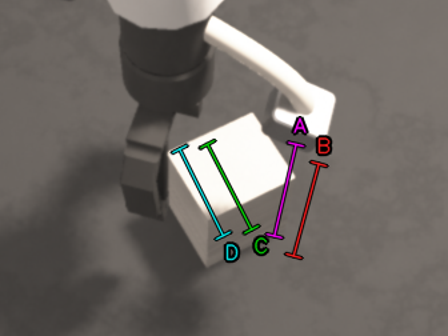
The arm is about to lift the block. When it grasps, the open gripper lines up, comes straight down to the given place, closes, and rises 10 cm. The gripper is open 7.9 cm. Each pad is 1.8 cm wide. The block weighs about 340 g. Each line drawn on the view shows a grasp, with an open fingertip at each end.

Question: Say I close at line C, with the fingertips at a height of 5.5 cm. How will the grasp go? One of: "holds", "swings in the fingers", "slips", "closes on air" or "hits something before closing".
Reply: holds
